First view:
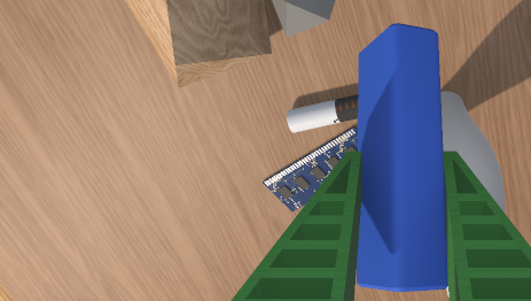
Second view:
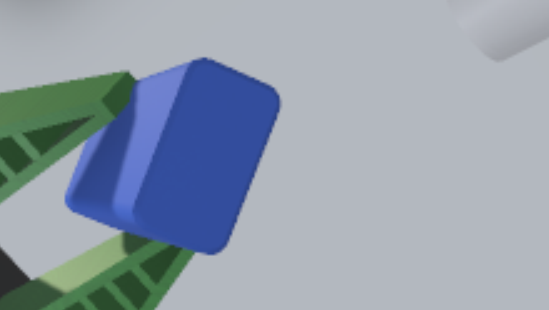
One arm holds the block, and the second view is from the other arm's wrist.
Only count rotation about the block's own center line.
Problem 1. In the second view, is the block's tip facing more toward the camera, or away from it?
toward
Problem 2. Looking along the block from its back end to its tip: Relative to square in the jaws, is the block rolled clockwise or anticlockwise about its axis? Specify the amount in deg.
clockwise, 26.3 degrees
